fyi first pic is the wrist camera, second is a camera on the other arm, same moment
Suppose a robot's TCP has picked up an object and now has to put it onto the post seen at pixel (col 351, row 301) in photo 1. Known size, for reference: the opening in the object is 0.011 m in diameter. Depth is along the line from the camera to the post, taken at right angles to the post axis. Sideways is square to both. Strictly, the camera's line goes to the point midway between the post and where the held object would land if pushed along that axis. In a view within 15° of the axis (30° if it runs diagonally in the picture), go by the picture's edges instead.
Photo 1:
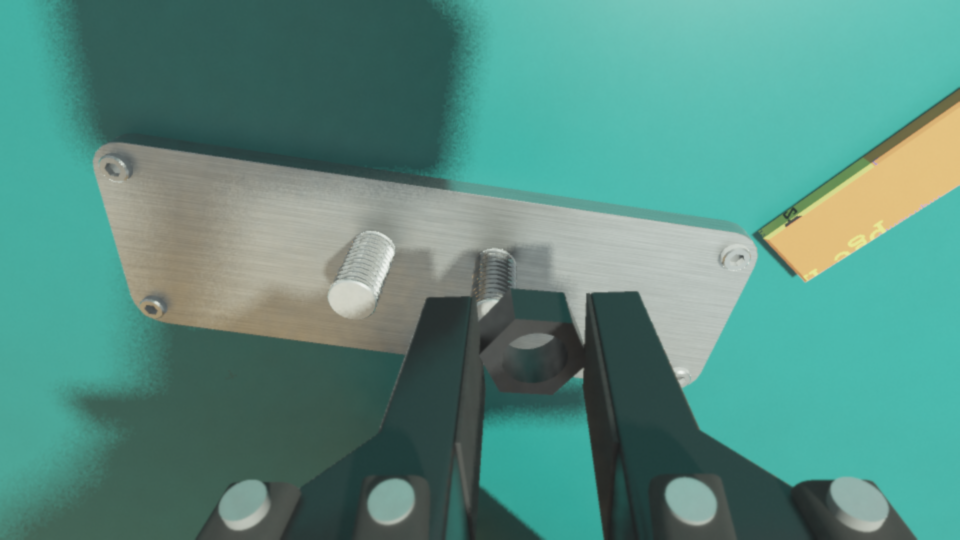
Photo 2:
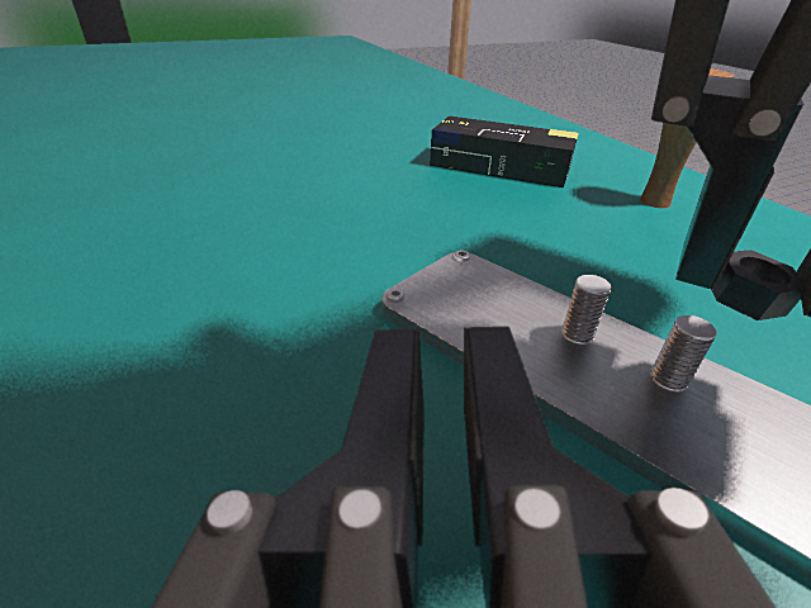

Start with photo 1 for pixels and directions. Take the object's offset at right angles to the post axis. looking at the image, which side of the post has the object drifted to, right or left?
right

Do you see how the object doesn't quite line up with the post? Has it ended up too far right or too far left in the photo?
It's ended up too far right.

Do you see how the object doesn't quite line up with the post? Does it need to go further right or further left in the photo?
It needs to go further left.

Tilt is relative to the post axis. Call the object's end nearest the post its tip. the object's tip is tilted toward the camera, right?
no

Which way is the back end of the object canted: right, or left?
It's canted right.

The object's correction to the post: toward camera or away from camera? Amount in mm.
Away from camera, 9 mm.

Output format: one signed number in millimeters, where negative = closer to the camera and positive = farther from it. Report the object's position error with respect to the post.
-9
